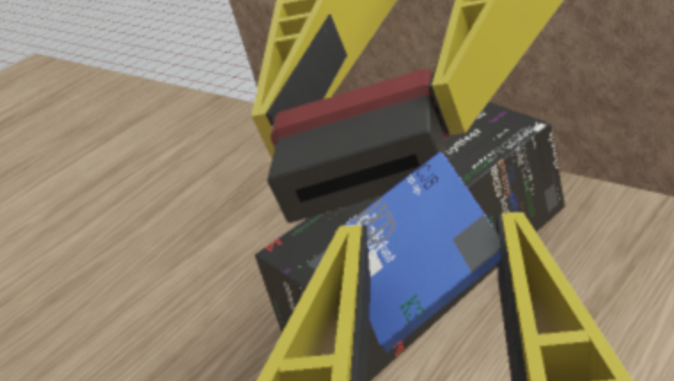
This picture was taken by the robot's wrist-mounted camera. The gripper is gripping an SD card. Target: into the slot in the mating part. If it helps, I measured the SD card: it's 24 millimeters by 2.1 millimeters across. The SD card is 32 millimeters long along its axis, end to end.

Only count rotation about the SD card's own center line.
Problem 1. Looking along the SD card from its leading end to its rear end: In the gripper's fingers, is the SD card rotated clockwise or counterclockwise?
Clockwise

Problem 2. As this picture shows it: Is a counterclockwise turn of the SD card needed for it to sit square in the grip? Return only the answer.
No

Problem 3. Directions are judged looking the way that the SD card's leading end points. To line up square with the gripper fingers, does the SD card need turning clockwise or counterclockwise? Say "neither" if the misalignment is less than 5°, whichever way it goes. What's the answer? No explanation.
Clockwise

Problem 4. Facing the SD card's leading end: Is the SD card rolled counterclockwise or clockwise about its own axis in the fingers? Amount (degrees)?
Clockwise, 30°

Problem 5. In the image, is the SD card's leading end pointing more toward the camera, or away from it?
Away
